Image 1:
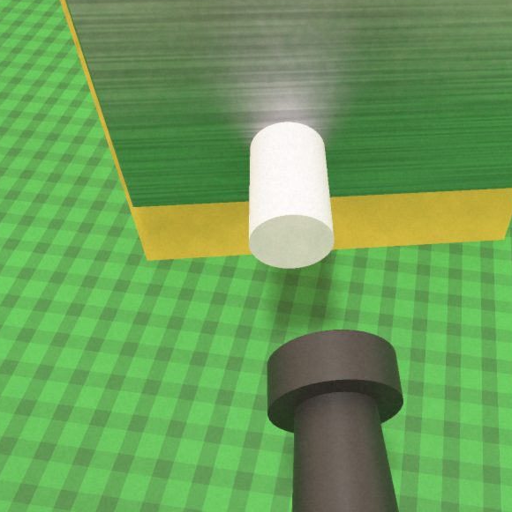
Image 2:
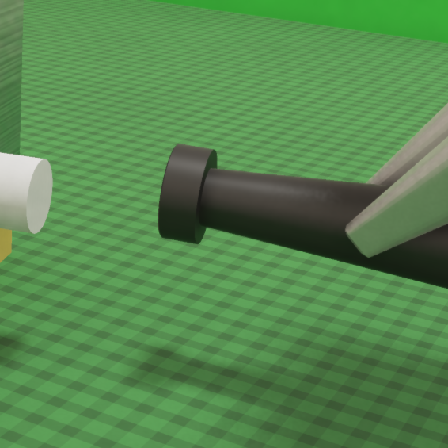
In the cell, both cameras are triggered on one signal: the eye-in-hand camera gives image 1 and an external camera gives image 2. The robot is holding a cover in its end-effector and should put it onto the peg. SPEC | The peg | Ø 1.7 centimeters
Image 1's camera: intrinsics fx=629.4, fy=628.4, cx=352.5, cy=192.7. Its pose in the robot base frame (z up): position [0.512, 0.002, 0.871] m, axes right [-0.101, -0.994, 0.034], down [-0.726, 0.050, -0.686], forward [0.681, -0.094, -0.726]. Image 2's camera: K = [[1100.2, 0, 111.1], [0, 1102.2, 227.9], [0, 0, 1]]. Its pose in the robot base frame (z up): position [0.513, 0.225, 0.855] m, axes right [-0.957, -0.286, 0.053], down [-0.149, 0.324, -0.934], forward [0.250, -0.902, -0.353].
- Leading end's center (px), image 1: x=331, y=361
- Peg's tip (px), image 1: x=291, y=242
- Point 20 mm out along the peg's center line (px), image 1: x=295, y=330
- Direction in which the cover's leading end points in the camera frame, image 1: [-0.10, -0.75, 0.66]
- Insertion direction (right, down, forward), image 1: [-0.10, -0.73, 0.68]
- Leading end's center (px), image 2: x=170, y=190
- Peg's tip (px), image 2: x=39, y=196
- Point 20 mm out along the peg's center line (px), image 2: x=124, y=209
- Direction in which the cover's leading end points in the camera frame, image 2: [-0.96, -0.18, 0.24]
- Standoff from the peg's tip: 28.6 mm
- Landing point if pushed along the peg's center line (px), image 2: x=49, y=173
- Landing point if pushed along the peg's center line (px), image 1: x=320, y=228

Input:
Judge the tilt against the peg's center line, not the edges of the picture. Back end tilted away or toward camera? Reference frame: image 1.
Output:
away

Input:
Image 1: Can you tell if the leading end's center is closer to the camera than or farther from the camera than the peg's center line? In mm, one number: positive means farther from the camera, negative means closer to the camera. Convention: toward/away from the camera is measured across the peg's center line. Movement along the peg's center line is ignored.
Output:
-3.7
